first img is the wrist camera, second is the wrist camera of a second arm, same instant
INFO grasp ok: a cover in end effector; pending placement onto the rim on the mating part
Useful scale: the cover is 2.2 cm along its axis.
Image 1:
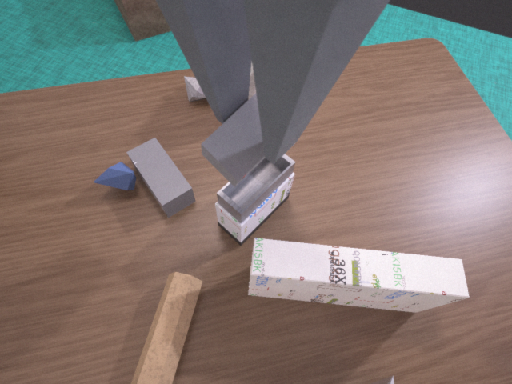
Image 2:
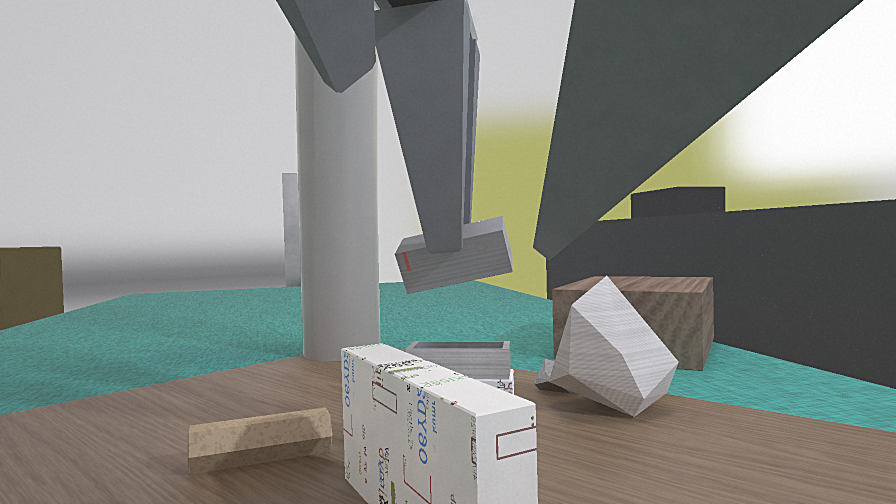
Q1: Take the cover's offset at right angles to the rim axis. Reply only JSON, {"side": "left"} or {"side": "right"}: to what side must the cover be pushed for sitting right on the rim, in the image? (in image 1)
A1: {"side": "right"}

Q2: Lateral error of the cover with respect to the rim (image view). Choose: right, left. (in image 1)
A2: Left

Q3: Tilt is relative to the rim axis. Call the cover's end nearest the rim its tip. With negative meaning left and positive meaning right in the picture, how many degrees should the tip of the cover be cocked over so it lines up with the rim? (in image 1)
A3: 7°

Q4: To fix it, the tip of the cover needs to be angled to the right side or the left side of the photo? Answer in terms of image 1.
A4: It needs to be angled to the right side.

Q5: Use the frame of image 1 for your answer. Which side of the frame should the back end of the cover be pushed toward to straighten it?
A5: Left

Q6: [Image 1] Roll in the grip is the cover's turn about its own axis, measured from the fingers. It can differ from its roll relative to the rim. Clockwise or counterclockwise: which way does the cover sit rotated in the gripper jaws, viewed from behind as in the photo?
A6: Clockwise

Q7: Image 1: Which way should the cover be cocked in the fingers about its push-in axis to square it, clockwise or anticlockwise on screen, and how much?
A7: anticlockwise, 2°

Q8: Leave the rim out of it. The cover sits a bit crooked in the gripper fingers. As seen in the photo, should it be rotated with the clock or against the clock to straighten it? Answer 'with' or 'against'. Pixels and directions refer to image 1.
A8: against

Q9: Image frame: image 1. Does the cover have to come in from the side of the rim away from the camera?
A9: Yes

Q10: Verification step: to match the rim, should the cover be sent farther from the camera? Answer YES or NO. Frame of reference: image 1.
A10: NO

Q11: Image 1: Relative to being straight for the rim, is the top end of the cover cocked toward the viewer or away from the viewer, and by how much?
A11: Toward the viewer, 20°

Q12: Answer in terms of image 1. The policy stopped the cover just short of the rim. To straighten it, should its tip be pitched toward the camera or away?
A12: Its tip should be pitched toward the camera.
